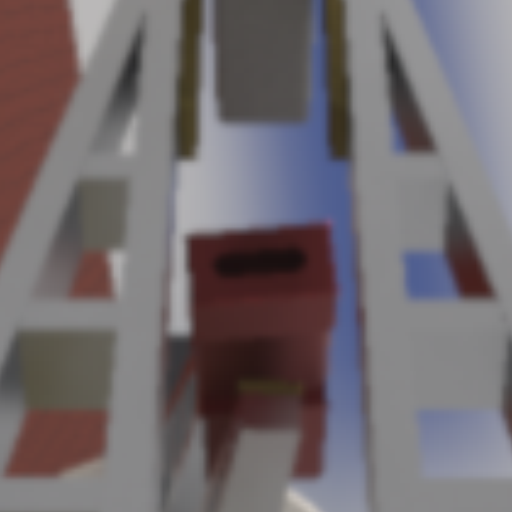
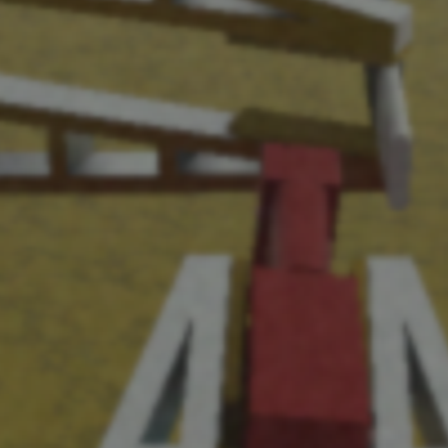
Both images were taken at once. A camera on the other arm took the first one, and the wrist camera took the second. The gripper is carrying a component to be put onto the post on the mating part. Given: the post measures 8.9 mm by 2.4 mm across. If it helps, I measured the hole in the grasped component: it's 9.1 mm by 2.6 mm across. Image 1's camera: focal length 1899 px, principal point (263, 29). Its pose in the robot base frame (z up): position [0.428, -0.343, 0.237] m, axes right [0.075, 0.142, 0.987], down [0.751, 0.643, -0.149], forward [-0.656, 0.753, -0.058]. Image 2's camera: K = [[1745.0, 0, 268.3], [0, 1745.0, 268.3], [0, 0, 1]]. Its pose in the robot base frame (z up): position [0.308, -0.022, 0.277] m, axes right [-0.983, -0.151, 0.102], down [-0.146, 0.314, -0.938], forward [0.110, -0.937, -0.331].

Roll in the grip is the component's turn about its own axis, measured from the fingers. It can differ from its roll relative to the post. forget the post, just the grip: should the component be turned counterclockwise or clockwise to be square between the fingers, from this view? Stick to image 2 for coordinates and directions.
counterclockwise
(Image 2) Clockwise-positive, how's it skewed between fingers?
+5.4°
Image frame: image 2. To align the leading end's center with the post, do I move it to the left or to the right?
Right
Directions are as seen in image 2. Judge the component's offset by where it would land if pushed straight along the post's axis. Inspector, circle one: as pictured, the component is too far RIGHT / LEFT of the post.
Left
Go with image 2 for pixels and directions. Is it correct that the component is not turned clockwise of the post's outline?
No
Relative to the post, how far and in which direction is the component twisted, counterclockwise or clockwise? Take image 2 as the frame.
It's twisted 5.4° clockwise.
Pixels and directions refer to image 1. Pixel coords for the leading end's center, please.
(260, 262)
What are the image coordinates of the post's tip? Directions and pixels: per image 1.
(263, 113)
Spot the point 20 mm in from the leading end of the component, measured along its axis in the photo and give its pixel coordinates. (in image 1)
(260, 343)
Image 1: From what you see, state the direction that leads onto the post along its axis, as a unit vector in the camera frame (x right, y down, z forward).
[0.00, -0.53, -0.85]
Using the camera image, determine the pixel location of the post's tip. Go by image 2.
(399, 173)
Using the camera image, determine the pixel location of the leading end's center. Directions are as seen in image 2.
(293, 208)
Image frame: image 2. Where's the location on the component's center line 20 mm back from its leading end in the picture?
(296, 299)
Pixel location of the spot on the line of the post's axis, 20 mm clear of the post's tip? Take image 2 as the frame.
(413, 256)
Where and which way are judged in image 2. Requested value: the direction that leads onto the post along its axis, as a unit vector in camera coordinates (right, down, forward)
[0.00, -0.45, 0.89]
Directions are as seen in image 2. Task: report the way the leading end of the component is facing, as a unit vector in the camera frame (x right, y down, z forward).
[0.00, -0.45, 0.89]
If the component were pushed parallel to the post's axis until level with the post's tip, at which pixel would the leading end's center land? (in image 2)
(292, 175)
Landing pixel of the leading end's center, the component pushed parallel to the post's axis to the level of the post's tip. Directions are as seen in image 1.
(260, 223)
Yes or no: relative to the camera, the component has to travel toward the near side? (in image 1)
No
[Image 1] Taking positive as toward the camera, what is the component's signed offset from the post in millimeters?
+11 mm
